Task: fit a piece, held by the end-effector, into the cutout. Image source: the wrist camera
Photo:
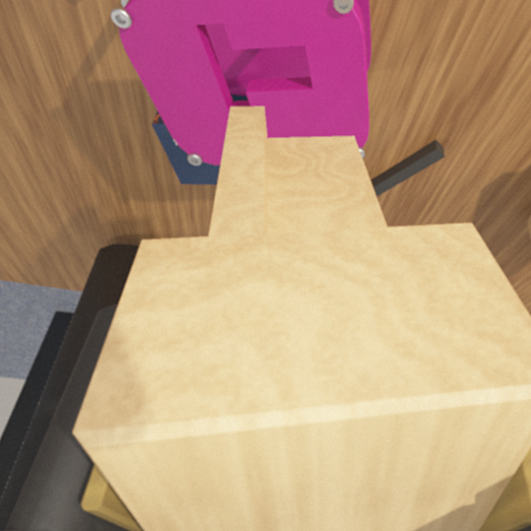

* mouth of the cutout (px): [261, 70]
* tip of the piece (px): [296, 161]
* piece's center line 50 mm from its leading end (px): [308, 269]
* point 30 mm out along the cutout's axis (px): [247, 129]
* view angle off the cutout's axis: 36°
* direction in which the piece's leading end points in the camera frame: [-0.14, -0.65, 0.75]
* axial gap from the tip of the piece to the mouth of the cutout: 0.043 m
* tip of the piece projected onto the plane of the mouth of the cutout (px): [309, 73]
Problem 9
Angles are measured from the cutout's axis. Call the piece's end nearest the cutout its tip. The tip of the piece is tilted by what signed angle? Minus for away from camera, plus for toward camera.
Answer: -20°
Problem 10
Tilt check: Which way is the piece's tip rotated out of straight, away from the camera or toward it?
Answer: The tip is rotated 20° away from the camera.
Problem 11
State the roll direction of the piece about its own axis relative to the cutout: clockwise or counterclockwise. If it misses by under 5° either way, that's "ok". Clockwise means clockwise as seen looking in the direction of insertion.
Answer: clockwise
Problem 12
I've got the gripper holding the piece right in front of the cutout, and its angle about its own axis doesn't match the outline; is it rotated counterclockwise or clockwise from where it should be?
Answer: It's rotated 8° clockwise from where it should be.
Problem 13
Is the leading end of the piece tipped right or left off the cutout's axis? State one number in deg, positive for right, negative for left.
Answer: -5
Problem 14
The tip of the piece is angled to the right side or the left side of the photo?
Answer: It is angled to the left side.
